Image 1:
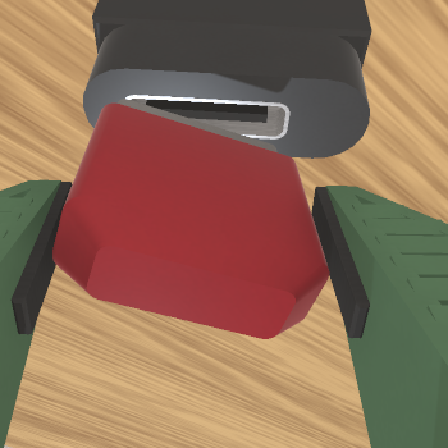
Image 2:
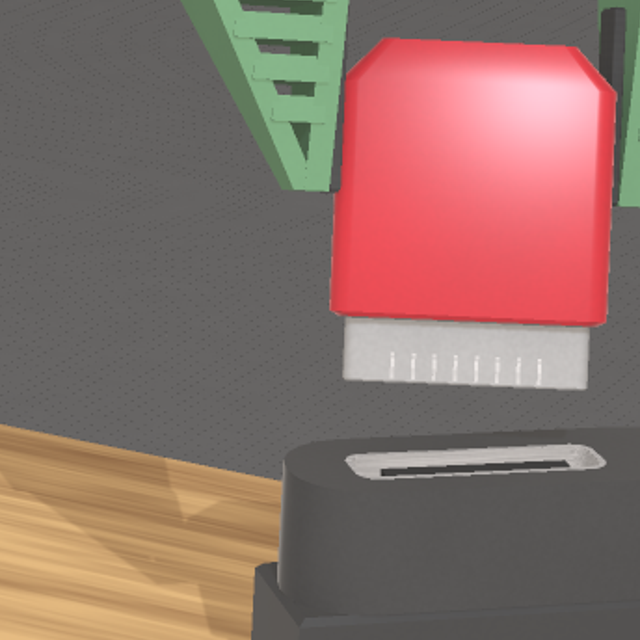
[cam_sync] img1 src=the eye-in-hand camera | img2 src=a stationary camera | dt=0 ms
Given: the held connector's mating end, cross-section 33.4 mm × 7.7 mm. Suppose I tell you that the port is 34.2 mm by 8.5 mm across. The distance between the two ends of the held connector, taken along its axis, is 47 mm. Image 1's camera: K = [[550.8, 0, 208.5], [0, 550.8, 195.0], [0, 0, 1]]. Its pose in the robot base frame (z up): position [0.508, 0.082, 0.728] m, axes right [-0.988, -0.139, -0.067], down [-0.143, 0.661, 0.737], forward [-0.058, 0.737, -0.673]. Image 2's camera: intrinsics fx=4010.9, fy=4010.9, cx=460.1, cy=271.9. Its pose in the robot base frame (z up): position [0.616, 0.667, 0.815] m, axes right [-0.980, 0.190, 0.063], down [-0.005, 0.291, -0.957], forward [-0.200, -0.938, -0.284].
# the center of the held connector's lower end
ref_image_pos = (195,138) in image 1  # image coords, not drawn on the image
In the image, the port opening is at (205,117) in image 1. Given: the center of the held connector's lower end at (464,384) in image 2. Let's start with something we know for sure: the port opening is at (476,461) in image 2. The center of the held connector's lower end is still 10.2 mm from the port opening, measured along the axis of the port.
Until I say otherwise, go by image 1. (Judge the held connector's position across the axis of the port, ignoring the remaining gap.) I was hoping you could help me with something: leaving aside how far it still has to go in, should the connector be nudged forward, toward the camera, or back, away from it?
back
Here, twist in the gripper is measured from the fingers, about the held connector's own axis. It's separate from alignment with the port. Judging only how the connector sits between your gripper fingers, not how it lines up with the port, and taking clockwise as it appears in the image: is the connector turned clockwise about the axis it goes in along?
Yes
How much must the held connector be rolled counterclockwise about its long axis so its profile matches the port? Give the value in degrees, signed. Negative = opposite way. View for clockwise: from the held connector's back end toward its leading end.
18
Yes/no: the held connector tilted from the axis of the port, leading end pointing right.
No
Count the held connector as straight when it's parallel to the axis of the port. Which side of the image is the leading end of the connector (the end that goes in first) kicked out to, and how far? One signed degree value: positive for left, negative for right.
3°
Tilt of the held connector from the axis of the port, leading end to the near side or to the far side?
Far side
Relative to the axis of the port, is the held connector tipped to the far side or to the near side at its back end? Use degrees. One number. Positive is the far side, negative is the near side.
-16
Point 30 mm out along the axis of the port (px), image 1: (194,223)
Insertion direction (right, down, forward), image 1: [0.07, -0.74, 0.67]
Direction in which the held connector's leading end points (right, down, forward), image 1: [-0.01, -0.52, 0.85]
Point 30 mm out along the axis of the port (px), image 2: (490,252)
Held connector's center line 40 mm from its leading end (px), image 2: (477,93)
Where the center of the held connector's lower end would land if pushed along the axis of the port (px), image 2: (459,454)
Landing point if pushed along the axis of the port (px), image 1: (199,106)
